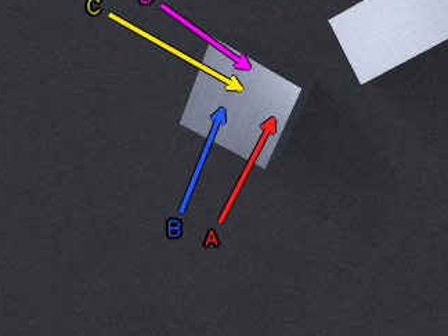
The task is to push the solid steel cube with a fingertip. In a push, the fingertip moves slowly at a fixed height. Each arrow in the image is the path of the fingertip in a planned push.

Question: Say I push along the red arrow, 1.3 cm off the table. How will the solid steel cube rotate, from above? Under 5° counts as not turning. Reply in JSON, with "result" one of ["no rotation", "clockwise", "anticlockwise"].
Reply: {"result": "anticlockwise"}
